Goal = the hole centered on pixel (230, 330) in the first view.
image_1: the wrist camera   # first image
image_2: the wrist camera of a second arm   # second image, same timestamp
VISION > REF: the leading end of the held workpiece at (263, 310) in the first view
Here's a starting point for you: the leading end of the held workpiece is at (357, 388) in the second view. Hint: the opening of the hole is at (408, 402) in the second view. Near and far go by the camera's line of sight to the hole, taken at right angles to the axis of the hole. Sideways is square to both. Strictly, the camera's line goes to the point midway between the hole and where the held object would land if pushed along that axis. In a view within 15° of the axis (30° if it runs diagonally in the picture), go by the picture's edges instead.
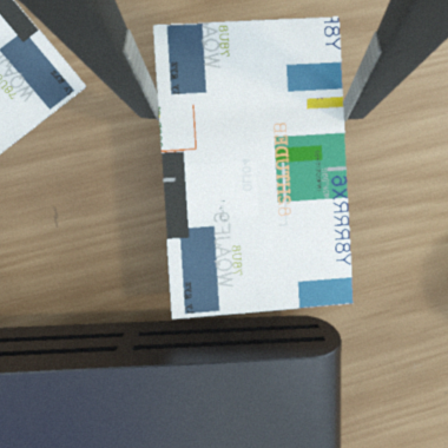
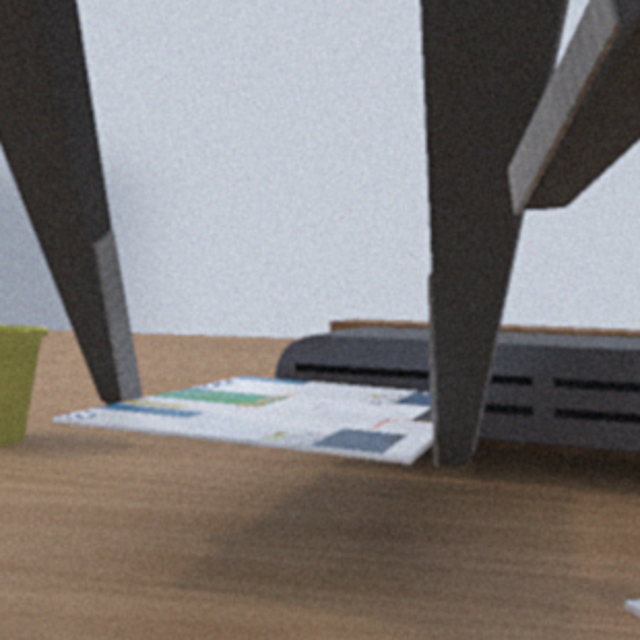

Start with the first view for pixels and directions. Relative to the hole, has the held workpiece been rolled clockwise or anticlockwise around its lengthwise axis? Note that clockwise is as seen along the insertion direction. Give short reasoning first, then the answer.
Across its tip, its midline runs from (177, 318) to (347, 303)
Matched to the hole, that would run from (176, 319) to (347, 302)
So it's rolled about 2° clockwise
=> clockwise

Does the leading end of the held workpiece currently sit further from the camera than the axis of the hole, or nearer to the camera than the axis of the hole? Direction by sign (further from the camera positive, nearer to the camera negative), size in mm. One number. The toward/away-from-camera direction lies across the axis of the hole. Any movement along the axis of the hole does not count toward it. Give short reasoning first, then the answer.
The first view: tip at (263, 310), hole at (230, 330)
The second view: tip at (357, 388), hole at (408, 402)
Let g be the gap along the axis, d the offset away from the first view's camera, and s the offset to the right in the first view
s ≈ 10.0 mm
In the first view it looks 4.7 mm out along the axis: 0.86 g + 0.51 d - 0.02 s = 4.7
In the second view it looks -7.4 mm across the axis (down is positive): 0.85 d - 0.52 s = -7.4
Solving: g = 7.2 mm, d = -2.6 mm
=> -2.6

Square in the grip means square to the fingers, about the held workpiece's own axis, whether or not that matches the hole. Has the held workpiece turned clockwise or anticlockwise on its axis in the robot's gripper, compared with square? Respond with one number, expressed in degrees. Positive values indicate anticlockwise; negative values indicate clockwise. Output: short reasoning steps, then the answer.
Across its tip, its midline runs from (177, 318) to (347, 303)
Square in the fingers, that would run from (178, 315) to (349, 305)
So it's rolled about 3° anticlockwise
=> 3

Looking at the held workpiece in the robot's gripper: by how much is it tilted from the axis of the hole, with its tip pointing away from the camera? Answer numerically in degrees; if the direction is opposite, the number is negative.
1

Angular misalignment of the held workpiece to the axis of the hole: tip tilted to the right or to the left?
right

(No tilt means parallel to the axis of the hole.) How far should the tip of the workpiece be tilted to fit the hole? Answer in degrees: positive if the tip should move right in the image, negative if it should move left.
-3°

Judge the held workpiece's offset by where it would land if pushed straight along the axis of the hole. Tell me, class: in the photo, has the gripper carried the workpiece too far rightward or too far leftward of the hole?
It has carried it too far rightward.

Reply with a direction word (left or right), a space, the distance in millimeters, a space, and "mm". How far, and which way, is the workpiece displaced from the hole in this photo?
right 10.0 mm
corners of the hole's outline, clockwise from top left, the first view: (139, 331), (317, 324), (319, 328), (138, 336)
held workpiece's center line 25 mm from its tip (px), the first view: (259, 228)
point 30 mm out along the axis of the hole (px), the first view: (230, 232)
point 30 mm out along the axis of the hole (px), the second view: (372, 419)
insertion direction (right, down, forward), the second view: [0.38, 0.07, 0.92]
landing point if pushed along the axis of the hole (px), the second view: (366, 385)
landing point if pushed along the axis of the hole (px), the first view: (263, 335)
